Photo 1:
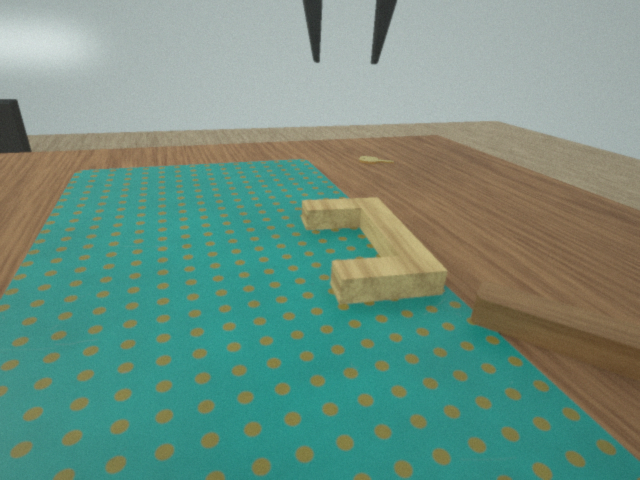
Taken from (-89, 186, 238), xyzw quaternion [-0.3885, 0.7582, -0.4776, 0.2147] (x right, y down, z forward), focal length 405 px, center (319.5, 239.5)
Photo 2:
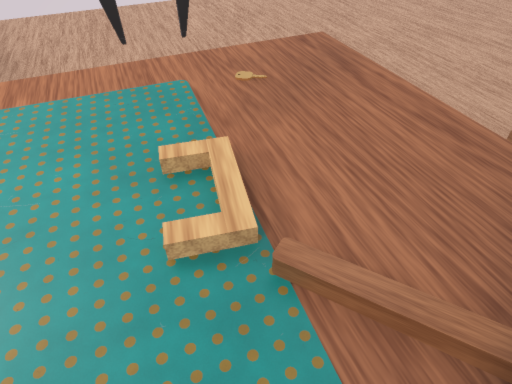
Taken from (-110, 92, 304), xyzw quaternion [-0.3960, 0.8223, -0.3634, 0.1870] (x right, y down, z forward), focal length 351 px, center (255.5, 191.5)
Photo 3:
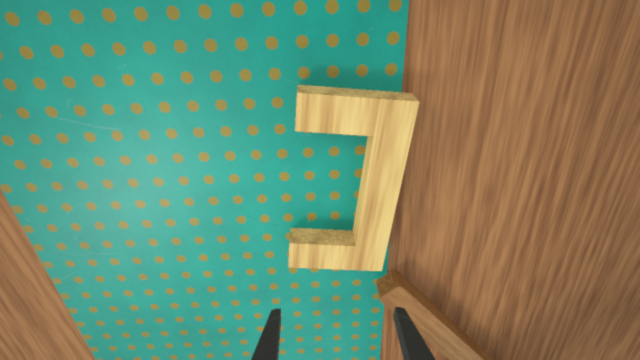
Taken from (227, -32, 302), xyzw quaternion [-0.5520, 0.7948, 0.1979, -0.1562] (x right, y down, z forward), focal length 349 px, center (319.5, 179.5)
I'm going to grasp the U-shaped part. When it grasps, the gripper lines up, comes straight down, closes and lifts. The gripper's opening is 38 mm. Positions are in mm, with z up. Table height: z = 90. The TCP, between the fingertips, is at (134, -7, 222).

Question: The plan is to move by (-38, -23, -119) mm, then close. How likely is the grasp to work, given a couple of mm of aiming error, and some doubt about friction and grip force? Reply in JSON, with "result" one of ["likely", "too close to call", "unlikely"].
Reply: {"result": "likely"}

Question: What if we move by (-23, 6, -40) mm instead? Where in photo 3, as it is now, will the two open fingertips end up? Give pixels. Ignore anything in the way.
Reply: (295, 277) and (376, 276)

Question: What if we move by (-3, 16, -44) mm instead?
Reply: (256, 247) and (340, 246)

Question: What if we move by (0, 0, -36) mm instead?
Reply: (286, 243) and (375, 243)

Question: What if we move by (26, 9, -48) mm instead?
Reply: (244, 187) and (334, 187)

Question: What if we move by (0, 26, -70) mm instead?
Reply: (244, 215) and (317, 215)

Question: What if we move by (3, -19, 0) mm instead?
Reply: (331, 292) and (447, 291)

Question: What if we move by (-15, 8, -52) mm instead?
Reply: (284, 249) and (361, 248)

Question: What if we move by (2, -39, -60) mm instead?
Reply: (365, 182) and (445, 182)
